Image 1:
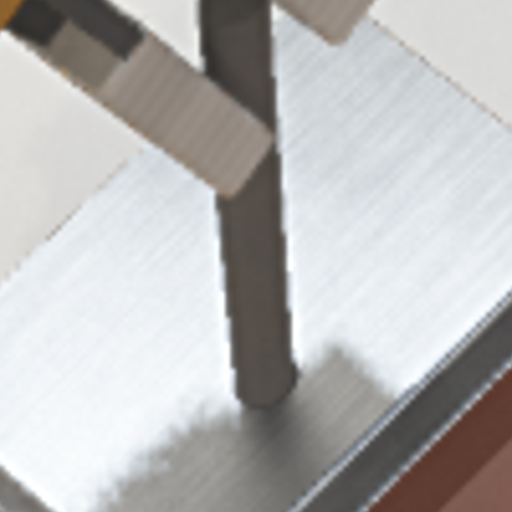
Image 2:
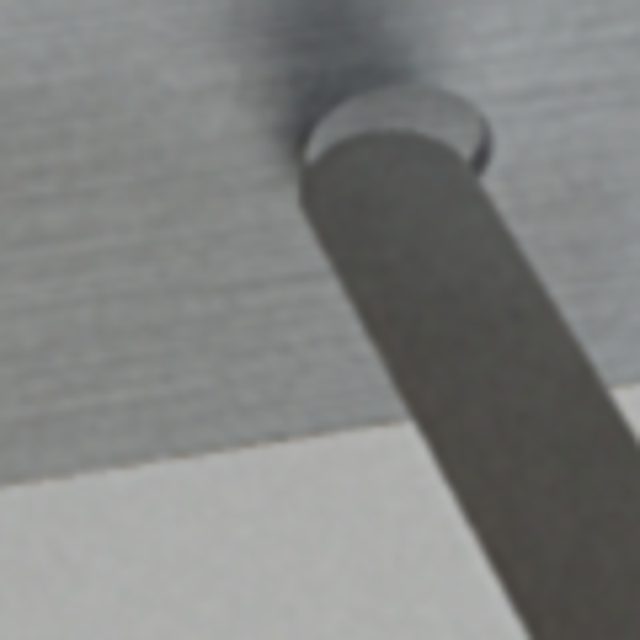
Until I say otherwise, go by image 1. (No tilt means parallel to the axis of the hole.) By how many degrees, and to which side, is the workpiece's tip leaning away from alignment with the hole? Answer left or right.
2 degrees, left

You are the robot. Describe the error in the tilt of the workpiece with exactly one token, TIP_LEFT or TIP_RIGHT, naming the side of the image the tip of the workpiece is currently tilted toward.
TIP_LEFT

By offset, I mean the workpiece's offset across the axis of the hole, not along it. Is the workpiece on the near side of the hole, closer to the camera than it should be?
Yes

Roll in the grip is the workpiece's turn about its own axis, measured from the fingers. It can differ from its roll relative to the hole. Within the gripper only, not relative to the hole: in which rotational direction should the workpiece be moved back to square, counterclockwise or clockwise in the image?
Counterclockwise

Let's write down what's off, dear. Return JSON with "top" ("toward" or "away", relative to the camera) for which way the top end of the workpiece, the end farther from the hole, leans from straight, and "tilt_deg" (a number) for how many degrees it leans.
{"top": "away", "tilt_deg": 2}

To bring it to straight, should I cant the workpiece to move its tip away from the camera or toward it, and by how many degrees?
Tip away from the camera, 2°

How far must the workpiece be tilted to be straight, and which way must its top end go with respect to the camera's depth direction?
2 degrees, top end toward the camera

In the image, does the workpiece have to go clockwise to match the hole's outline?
No.
